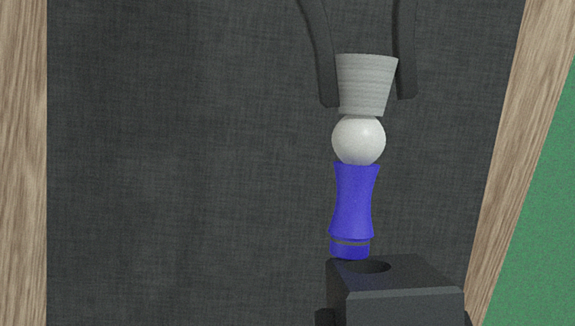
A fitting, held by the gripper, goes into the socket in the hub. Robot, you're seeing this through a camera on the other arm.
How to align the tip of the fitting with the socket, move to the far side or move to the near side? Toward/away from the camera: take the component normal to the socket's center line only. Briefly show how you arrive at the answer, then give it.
Tip at x=348, y=254, socket at x=367, y=266
Gap along the axis ≈ 0.8 mm
Pushed straight in, it lands at x=348, y=256
Its miss has a component of 9.8 px to the far side
Scale that way ≈ 0.87 px/mm
Offset = 9.8 / 0.87 = 11.3 mm
Answer: Near side
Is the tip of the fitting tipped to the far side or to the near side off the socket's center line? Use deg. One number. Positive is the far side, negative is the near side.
0
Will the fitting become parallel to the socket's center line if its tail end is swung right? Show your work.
Tip at x=348, y=254
50 mm back along its center line: x=361, y=105
If it were straight, that would be at x=345, y=105
The difference has a component of 16.1 px right
At about 3.07 px/mm, that's 16.1 / 3.07 = 5.2 mm
Its tail end leans asin(5.2 / 50) = 6° that way, so its tip points left
Answer: No
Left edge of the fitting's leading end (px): x=330, y=252
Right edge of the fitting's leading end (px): x=367, y=256
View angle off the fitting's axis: 74°
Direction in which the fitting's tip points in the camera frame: [-0.07, 0.99, 0.11]
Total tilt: 6°
